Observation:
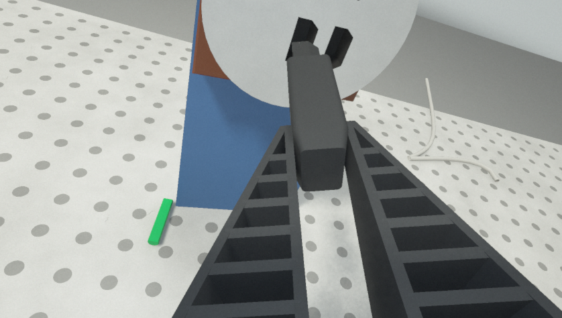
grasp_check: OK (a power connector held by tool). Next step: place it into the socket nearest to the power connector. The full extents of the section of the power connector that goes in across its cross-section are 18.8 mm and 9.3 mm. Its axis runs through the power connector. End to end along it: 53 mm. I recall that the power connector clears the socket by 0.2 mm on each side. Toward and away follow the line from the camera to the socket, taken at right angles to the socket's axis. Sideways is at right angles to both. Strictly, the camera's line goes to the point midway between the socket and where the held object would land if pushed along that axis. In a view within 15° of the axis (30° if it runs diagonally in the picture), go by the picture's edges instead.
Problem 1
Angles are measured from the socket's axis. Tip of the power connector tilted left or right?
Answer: Right
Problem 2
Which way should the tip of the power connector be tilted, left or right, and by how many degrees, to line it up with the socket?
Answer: Left, 6 degrees
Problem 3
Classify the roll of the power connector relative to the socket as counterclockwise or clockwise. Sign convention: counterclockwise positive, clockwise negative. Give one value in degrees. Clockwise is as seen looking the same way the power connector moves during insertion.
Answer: +20
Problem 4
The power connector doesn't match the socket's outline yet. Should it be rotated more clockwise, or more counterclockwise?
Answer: It should be rotated more clockwise.
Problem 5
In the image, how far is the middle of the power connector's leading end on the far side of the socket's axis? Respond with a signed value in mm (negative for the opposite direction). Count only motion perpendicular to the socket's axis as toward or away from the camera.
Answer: -1.5
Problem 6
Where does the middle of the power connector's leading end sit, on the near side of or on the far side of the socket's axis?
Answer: Near side
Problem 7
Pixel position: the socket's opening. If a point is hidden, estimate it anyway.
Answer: (302, 42)
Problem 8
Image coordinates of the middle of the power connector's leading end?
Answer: (305, 64)
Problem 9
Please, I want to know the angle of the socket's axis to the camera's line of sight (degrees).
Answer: 27°
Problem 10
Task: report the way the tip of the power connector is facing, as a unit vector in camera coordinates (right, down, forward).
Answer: [-0.03, -0.73, 0.68]
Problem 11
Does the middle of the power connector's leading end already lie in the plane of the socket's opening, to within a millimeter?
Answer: No
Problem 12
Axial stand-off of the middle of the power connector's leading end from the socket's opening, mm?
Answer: 20.0 mm
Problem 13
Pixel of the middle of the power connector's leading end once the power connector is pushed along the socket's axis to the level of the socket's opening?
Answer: (296, 40)
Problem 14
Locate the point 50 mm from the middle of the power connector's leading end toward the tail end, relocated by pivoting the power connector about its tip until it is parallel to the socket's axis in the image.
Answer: (339, 157)
